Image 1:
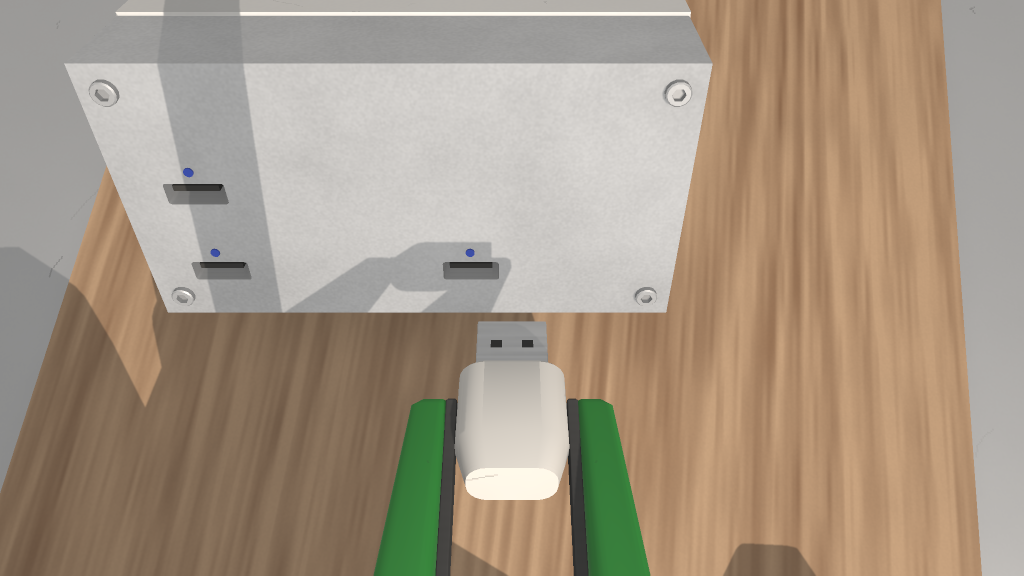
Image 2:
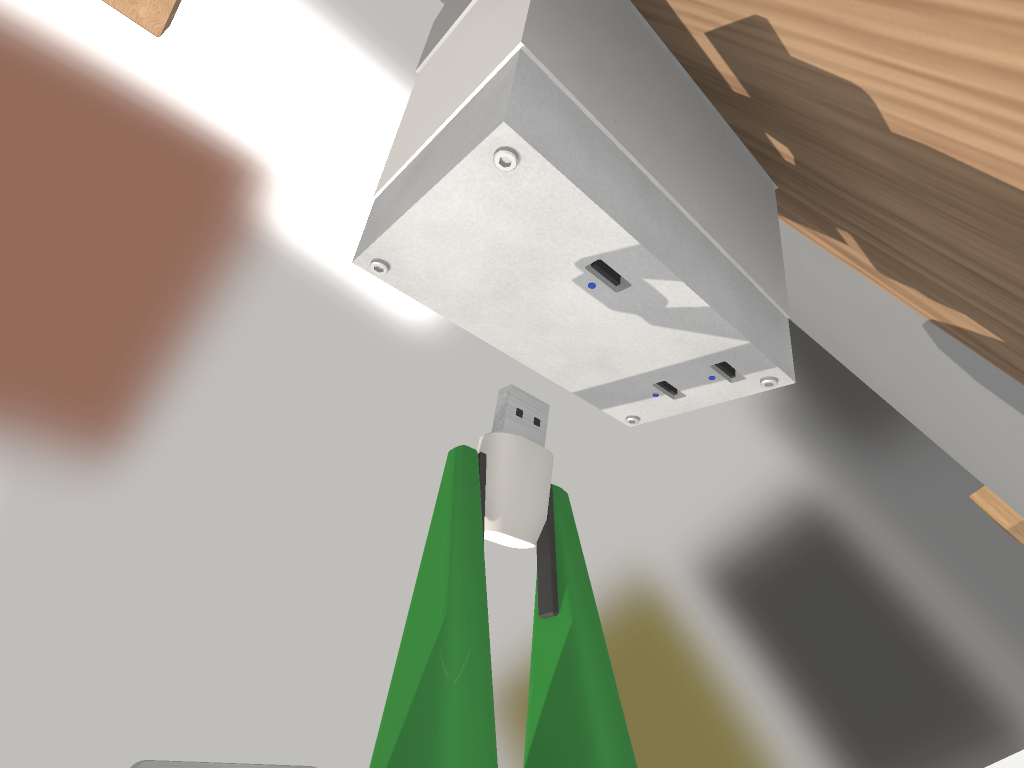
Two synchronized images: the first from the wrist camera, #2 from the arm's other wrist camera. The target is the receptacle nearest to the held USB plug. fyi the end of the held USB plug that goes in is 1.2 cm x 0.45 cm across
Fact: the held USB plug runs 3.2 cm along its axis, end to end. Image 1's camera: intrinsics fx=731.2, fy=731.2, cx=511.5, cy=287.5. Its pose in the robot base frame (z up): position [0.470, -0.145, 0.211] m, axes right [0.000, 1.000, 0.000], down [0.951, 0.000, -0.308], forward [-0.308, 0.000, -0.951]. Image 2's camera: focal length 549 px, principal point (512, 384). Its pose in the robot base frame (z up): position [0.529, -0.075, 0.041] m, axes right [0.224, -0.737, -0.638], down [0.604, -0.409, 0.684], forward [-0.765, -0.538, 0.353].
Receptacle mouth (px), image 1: (471, 270)
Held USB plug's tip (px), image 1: (512, 329)
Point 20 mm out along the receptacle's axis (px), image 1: (466, 333)
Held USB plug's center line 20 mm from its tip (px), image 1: (512, 418)
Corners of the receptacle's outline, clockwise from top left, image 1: (442, 262), (498, 262), (499, 279), (443, 279)
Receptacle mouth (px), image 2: (608, 276)
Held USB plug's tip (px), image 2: (524, 397)
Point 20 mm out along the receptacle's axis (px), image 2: (603, 344)
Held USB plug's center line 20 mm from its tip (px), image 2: (512, 481)
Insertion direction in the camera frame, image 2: [0.14, -0.87, 0.47]
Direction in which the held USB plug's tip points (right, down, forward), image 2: [0.14, -0.87, 0.47]
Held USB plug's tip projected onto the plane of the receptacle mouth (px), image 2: (541, 280)
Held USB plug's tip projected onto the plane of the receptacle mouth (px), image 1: (512, 219)
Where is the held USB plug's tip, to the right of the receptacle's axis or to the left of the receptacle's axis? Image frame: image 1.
Right
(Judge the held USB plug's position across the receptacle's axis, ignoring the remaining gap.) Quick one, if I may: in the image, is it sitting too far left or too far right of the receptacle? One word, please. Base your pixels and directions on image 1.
right
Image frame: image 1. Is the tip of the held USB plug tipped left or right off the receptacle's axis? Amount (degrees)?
0°
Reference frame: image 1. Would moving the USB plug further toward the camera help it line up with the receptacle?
No
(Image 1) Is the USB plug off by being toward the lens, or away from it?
Toward the lens, 15 mm.
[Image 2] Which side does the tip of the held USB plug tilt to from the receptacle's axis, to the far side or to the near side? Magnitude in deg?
0°
